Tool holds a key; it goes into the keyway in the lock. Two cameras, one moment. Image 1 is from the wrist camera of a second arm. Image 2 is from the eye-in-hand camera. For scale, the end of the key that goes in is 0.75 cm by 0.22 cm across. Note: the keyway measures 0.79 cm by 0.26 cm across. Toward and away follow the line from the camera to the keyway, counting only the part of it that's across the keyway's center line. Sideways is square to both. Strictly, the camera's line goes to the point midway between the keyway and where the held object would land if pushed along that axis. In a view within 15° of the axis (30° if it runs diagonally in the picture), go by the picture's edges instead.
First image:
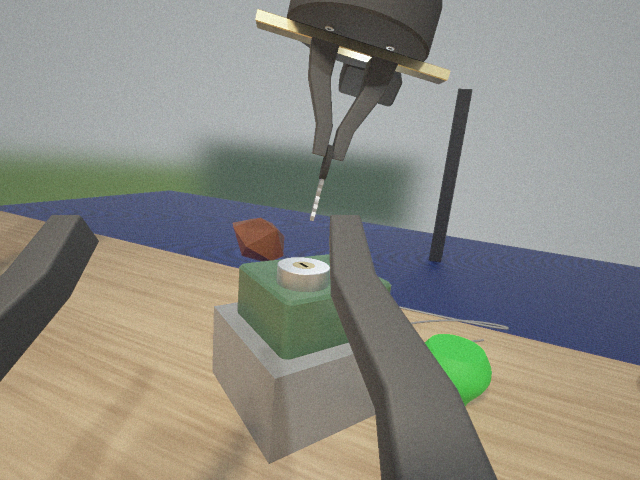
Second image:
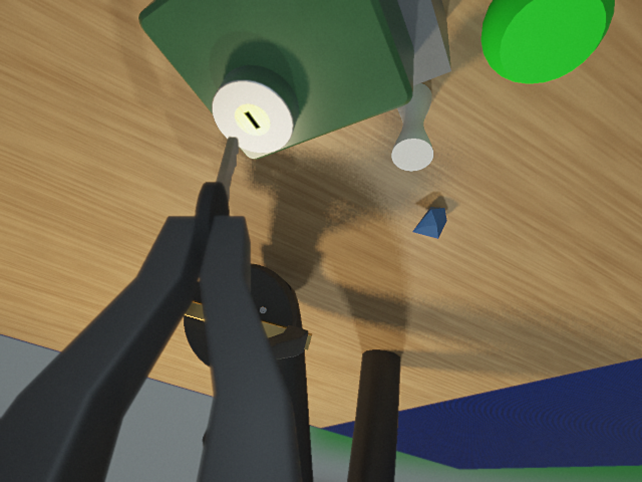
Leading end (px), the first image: (311, 220)
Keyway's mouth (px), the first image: (303, 265)
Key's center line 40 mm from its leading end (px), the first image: (328, 154)
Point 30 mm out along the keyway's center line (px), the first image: (308, 215)
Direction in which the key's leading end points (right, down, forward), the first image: [-0.25, 0.95, 0.17]
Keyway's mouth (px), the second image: (252, 120)
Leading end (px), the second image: (235, 141)
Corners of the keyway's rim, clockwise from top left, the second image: (243, 112), (248, 110), (261, 127), (256, 129)
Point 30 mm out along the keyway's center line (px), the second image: (227, 174)
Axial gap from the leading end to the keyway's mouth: 25.3 mm
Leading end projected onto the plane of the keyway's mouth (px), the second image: (256, 96)
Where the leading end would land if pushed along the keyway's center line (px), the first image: (308, 260)
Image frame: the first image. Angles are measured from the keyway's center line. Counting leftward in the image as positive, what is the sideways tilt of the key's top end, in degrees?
-9°
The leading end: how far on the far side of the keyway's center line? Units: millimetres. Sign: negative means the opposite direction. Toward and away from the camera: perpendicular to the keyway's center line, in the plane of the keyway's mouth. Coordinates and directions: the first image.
10.4
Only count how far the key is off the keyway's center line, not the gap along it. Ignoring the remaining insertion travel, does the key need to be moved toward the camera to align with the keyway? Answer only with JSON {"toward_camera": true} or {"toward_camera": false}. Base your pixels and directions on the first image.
{"toward_camera": true}
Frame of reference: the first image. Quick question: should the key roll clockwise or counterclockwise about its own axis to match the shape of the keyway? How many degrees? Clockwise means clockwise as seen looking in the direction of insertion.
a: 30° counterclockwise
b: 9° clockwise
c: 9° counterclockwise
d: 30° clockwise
a
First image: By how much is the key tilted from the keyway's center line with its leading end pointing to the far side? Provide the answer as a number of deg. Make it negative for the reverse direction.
-4
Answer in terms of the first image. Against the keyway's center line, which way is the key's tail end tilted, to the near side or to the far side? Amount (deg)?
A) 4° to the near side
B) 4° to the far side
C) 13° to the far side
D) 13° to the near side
B
